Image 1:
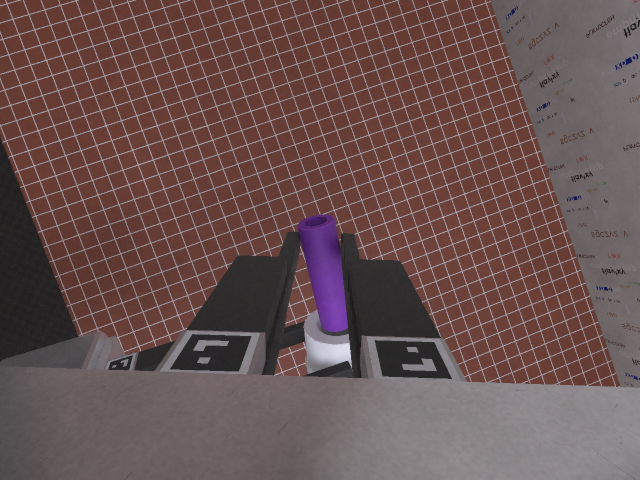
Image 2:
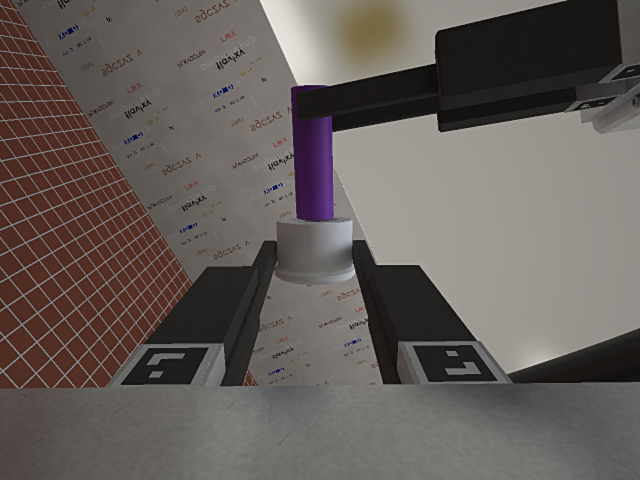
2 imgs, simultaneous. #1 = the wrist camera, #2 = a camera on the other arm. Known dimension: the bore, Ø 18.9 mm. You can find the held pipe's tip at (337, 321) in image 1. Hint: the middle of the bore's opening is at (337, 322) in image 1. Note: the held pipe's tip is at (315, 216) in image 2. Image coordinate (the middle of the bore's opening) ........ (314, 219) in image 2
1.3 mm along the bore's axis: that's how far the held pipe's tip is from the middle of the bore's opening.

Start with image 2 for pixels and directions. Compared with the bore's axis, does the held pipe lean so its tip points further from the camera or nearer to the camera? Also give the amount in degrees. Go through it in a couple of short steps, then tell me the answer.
If it were straight, the held pipe would be seen about 85° from end-on
It's seen about 78° from end-on
Its rear end leans 85 - 78 = 7° nearer to the camera, so its tip points further from the camera
Final answer: further, 7°
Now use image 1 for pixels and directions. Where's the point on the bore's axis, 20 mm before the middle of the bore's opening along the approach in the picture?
(335, 289)
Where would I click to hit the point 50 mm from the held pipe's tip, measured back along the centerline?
(318, 232)
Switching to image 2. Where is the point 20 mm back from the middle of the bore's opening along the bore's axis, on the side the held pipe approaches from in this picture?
(314, 175)
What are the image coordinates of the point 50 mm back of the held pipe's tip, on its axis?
(311, 101)
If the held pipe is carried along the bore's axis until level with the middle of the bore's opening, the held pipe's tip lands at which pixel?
(315, 219)
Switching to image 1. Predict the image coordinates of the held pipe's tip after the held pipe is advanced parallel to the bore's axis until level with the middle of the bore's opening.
(337, 323)
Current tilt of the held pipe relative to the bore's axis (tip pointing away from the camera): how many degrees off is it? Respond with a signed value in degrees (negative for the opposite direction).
0
